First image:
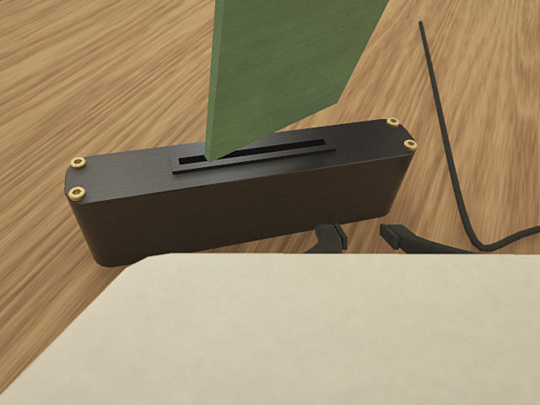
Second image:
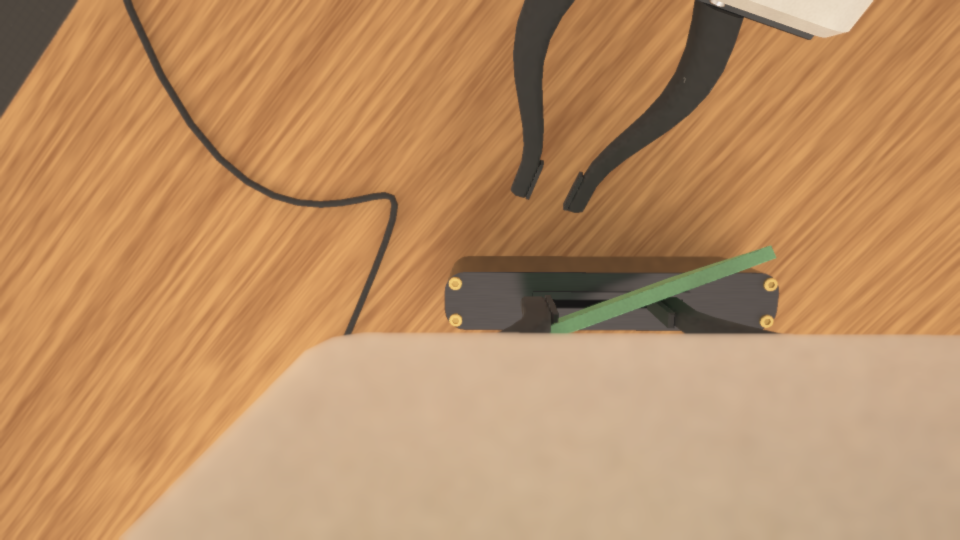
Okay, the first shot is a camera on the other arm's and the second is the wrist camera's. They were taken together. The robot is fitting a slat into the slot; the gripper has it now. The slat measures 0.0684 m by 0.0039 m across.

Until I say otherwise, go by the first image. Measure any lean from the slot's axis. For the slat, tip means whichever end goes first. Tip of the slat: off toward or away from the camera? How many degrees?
Away, 16°
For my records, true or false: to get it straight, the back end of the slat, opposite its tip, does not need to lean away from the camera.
False
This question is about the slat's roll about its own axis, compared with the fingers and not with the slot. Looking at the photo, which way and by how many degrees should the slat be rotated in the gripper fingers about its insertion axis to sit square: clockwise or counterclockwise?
clockwise, 20°
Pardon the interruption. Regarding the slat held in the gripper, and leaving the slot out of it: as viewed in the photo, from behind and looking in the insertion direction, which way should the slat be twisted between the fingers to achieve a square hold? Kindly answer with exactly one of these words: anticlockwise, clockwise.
clockwise
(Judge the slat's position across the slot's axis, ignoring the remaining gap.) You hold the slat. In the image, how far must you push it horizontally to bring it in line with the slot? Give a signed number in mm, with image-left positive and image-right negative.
+8.3 mm
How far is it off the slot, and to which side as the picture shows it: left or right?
8.3 mm to the right
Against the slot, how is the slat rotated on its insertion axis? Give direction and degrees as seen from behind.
Anticlockwise 20°
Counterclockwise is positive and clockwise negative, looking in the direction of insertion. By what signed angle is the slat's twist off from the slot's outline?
+20°
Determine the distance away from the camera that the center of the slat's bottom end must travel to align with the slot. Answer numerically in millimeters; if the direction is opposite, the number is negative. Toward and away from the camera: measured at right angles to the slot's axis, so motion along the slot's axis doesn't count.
-0.4
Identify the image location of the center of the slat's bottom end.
(275, 127)
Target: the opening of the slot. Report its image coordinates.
(254, 151)
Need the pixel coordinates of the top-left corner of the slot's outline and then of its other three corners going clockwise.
(178, 158), (323, 138), (326, 144), (179, 164)
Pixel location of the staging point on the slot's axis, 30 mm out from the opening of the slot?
(257, 94)
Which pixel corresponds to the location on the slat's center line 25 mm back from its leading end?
(287, 89)
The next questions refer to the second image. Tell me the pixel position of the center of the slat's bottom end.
(601, 307)
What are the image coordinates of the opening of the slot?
(611, 303)
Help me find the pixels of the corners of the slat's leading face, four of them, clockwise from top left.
(529, 328), (669, 277), (672, 285), (532, 336)
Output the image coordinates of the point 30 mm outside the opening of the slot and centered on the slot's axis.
(627, 322)
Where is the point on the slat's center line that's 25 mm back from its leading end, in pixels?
(611, 304)
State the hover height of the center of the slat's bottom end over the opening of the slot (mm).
13.8
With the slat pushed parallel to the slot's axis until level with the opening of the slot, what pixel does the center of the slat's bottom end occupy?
(595, 299)
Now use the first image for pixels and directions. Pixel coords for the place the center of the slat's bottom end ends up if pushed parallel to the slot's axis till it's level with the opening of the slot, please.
(273, 151)
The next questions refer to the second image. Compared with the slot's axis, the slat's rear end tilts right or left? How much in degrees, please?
2° left
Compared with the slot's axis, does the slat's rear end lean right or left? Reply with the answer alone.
left
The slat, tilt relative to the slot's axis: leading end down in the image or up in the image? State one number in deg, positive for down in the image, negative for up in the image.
+18
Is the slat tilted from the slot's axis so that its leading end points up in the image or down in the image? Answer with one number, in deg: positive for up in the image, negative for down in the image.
-18
